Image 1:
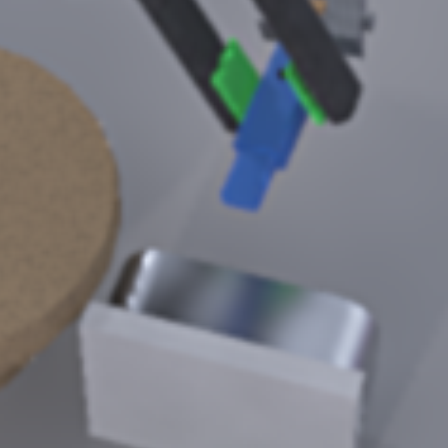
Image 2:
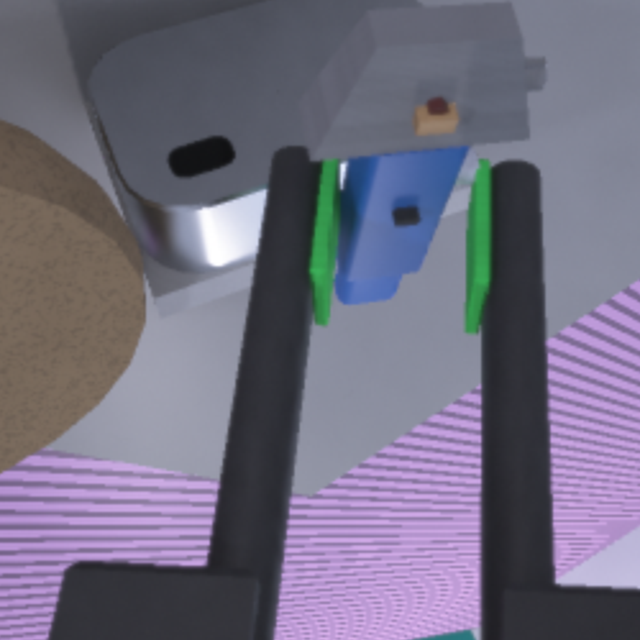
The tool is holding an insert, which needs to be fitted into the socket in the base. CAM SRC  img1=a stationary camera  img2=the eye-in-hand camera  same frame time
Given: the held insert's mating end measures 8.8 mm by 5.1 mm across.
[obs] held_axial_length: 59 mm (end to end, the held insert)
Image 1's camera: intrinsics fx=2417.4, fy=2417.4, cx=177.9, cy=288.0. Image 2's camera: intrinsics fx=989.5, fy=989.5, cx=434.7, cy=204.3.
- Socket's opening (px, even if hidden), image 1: (177, 277)
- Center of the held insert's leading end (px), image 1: (238, 203)
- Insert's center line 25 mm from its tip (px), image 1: (280, 106)
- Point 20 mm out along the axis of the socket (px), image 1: (204, 207)
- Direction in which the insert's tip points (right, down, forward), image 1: [-0.37, 0.84, -0.39]
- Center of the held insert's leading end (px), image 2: (365, 287)
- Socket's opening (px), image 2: (201, 156)
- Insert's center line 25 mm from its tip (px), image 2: (391, 202)
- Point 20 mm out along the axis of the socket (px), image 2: (182, 68)
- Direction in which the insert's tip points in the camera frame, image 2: [-0.19, 0.48, 0.85]
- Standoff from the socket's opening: 0.8 mm
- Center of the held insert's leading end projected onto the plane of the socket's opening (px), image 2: (364, 290)
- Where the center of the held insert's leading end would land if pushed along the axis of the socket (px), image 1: (237, 206)
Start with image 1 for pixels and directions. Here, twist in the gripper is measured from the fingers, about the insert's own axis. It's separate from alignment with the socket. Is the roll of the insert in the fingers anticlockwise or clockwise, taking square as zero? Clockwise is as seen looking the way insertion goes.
Anticlockwise
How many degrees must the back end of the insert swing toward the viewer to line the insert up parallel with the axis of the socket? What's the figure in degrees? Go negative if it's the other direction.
-9.2
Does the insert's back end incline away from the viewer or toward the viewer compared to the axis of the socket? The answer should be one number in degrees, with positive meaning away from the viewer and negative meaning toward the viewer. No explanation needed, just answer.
-9.2
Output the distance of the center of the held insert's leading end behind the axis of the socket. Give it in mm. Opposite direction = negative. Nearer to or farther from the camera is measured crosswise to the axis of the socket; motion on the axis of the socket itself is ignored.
-34.7
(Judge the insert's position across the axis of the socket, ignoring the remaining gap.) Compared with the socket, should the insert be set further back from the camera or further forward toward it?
Further back
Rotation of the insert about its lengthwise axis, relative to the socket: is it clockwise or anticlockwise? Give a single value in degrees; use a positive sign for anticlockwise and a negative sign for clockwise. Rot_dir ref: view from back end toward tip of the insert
-11.4
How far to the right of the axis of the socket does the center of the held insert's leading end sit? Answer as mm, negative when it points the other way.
6.5
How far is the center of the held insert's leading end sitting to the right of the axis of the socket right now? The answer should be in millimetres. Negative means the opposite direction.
6.5
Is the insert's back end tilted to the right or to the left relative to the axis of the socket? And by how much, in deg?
2.3 deg right
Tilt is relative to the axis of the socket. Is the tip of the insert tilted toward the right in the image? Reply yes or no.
no
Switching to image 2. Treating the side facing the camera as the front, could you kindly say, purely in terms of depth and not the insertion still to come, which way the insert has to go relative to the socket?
Toward the back
